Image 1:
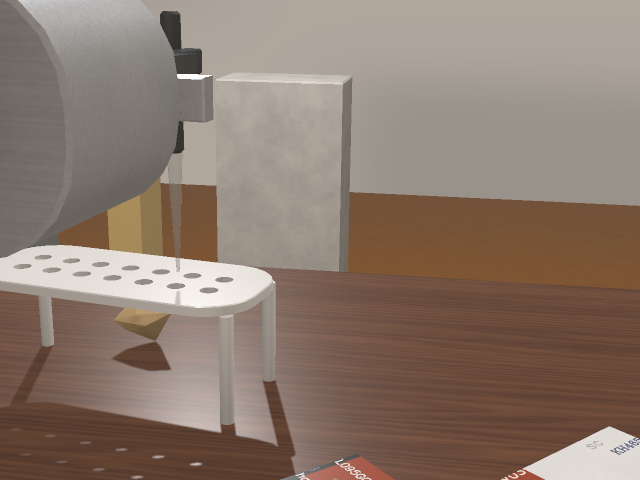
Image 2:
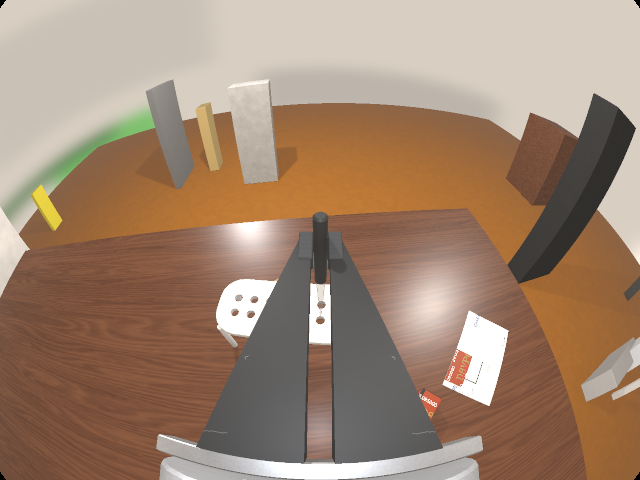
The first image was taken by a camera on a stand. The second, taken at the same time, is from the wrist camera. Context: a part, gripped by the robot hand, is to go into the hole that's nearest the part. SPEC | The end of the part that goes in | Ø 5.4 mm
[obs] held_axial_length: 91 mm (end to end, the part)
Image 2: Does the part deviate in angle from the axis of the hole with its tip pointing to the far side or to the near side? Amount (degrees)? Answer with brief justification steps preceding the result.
Tip at x=320, y=315
50 mm back along its center line: x=320, y=273
If it were straight, that would be at x=320, y=273
The difference has a component of 0.1 px to the far side
At about 1.48 px/mm, that's 0.1 / 1.48 = 0.1 mm
Its top leans asin(0.1 / 50) = 0° that way
Answer: 0 degrees
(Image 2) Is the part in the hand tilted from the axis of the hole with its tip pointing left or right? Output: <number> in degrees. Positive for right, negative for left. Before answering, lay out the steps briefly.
Tip at x=320, y=315
50 mm back along its center line: x=320, y=273
If it were straight, that would be at x=320, y=273
The difference has a component of 0.3 px left
At about 1.85 px/mm, that's 0.3 / 1.85 = 0.2 mm
Its top leans asin(0.2 / 50) = 0° that way
Answer: 0
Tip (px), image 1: x=178, y=271
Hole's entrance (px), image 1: x=175, y=286
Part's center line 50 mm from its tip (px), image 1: x=173, y=132
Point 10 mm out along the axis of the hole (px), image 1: x=175, y=259
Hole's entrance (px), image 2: x=320, y=320
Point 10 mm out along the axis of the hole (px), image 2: x=320, y=313
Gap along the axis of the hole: 5.0 mm
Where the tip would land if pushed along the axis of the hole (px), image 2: x=320, y=318
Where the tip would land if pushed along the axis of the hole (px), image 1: x=178, y=284
